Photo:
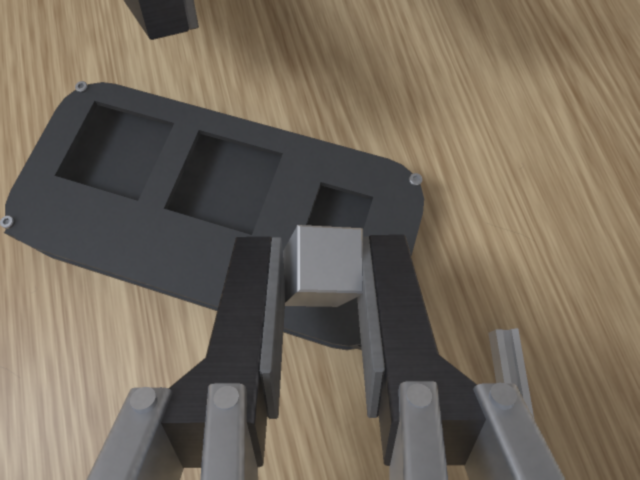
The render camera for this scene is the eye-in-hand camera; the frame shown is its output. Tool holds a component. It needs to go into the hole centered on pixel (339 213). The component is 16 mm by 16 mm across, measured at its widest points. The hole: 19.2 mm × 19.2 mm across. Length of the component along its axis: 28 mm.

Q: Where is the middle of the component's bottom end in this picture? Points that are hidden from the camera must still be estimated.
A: [309, 279]
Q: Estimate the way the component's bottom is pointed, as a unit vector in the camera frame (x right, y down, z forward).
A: [-0.19, 0.24, 0.95]
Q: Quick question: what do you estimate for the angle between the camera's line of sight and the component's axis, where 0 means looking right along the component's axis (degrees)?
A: 14.3°
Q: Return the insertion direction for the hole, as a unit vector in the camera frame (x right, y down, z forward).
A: [0.01, 0.31, 0.95]
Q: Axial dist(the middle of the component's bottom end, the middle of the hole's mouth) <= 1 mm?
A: No
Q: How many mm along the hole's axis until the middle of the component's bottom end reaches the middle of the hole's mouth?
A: 19 mm
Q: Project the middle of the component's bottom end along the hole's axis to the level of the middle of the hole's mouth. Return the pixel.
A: [311, 292]
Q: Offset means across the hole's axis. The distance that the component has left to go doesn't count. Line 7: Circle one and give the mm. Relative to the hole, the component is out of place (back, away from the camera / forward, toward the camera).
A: Forward, toward the camera, 28 mm
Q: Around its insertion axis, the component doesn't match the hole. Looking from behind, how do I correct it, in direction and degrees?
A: Clockwise by 18.2°
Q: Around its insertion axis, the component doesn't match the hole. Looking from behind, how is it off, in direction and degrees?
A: Counter-clockwise by 18.2°
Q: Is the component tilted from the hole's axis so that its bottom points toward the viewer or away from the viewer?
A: Away
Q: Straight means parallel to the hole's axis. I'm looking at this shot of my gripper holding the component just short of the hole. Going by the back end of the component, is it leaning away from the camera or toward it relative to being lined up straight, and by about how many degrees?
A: Toward the camera, 3.8°
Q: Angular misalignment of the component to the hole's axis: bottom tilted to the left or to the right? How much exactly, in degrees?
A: Left, 11.9°
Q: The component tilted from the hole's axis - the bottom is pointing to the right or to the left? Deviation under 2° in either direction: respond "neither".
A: Left
